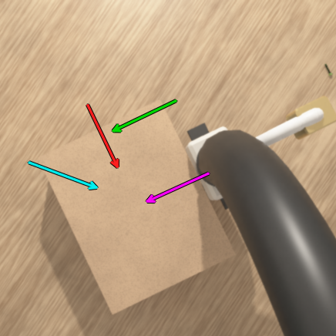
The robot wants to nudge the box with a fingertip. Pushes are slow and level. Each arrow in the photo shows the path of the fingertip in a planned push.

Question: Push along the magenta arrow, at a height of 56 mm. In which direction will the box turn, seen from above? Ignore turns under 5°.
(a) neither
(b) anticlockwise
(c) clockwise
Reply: a
